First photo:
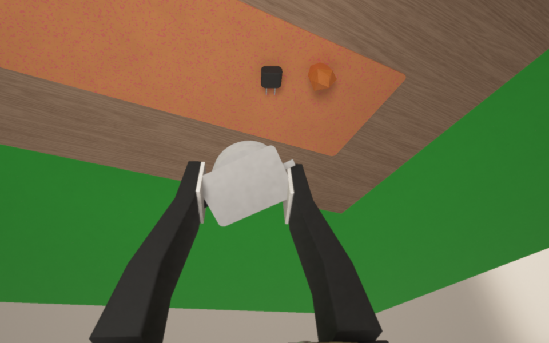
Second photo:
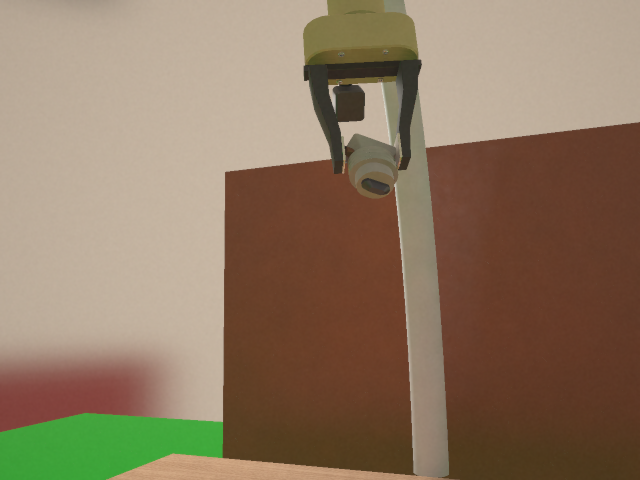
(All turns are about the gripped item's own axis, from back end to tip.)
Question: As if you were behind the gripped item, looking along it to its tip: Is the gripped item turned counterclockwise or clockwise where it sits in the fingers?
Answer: Counterclockwise
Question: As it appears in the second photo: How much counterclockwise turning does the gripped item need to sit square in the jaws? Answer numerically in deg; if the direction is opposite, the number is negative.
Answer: +27
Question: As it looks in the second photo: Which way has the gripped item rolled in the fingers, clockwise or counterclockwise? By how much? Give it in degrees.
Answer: Clockwise, 27°
